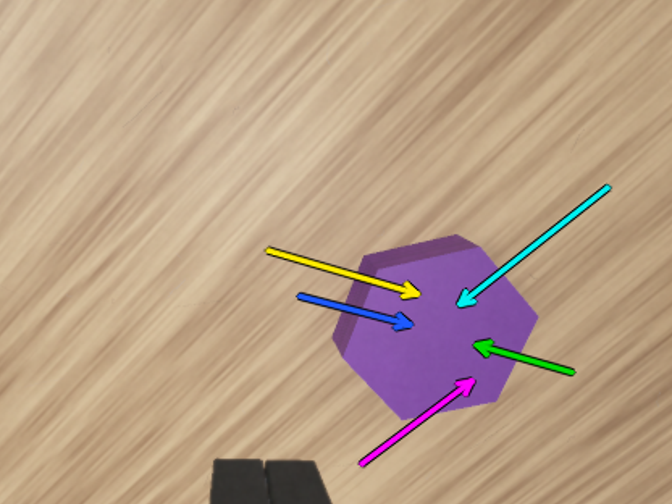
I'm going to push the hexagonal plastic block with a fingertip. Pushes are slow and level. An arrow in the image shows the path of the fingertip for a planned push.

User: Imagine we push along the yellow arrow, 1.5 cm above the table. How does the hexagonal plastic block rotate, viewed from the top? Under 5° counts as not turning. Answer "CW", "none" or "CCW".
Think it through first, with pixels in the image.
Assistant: The push goes from (268, 250) to (417, 293).
In the image, it goes mostly right.
The center of mass is at (429, 327). Projected to the push's height, it's at (433, 331).
The push's line passes above the center of mass.
Pushing right, above the center of mass, turns it clockwise.
Answer: CW
